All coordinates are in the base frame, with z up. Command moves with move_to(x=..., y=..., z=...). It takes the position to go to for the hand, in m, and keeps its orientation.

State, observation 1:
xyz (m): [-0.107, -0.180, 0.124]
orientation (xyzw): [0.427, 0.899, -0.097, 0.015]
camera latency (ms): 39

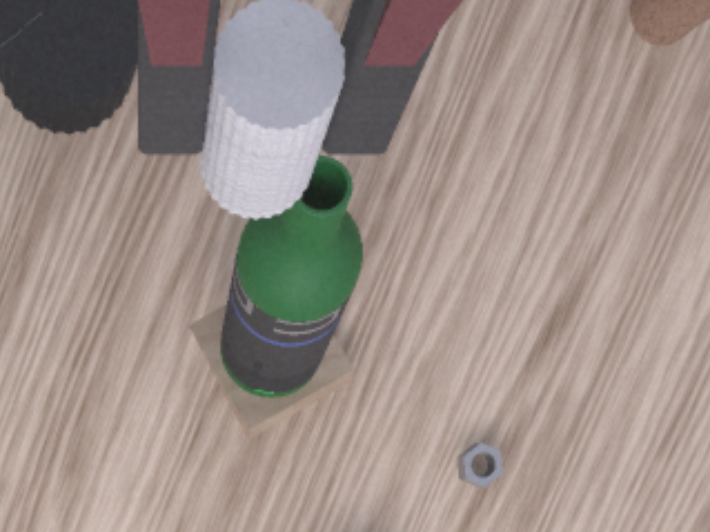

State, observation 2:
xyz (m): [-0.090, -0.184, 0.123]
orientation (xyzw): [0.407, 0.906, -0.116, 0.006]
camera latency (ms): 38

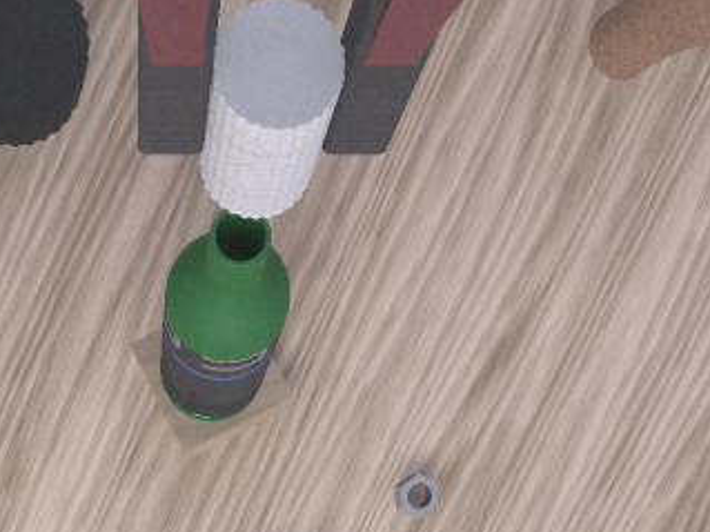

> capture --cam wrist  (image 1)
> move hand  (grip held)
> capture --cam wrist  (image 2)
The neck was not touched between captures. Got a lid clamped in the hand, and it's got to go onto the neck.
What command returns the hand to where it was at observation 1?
move_to(x=-0.107, y=-0.180, z=0.124)
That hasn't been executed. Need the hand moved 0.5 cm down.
move_to(x=-0.090, y=-0.184, z=0.118)
